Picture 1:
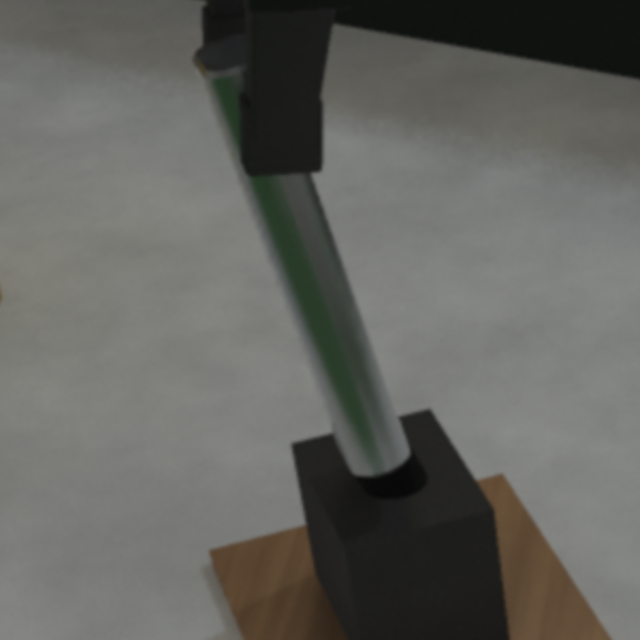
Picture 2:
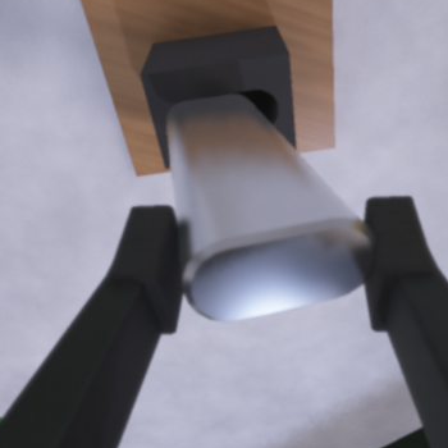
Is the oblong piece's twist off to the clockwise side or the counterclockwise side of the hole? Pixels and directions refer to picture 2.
clockwise
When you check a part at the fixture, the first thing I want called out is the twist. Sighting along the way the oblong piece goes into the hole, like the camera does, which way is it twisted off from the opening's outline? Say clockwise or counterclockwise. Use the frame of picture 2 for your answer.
clockwise
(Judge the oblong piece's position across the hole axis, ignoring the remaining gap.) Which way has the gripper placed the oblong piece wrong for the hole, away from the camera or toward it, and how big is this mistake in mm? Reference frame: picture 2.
Toward the camera, 3.1 mm.
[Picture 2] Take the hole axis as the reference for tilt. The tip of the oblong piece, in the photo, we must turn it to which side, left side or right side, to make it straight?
right
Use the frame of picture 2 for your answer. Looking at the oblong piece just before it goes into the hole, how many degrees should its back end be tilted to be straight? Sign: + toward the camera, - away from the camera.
-10°
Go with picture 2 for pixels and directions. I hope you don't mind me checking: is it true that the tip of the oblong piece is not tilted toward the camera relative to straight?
Yes
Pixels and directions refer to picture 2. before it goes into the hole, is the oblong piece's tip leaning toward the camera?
no
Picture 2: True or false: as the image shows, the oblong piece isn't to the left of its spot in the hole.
False
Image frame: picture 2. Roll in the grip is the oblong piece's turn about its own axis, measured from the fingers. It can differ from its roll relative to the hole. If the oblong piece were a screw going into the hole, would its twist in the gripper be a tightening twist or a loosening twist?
It would be a loosening twist of 2 degrees.
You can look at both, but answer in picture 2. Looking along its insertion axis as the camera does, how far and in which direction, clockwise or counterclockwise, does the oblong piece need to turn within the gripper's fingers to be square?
It needs to turn 2° clockwise in the fingers.
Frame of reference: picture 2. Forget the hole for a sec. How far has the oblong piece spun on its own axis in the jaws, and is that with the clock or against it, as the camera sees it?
2 degrees against the clock
